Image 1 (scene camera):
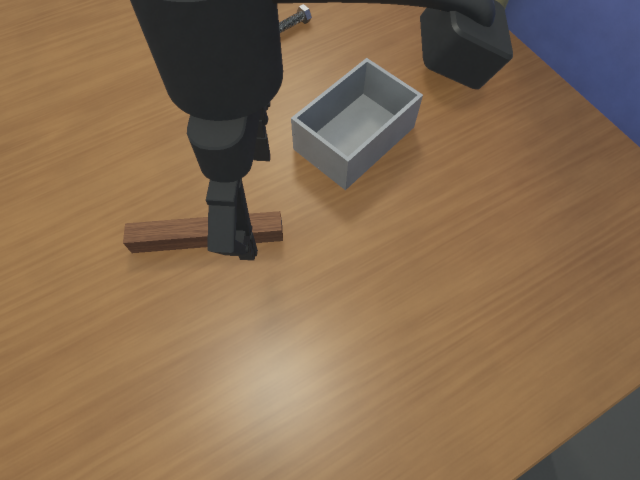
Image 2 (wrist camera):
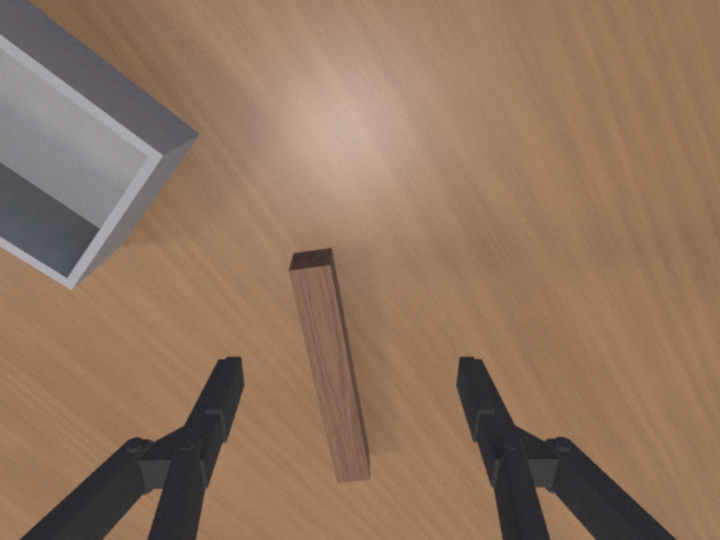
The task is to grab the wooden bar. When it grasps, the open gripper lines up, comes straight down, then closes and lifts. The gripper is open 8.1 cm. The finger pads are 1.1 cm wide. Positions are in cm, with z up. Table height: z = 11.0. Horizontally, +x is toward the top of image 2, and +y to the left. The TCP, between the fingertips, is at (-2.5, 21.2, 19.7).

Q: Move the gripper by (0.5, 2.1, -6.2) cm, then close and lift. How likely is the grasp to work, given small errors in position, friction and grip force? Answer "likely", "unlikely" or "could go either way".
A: unlikely
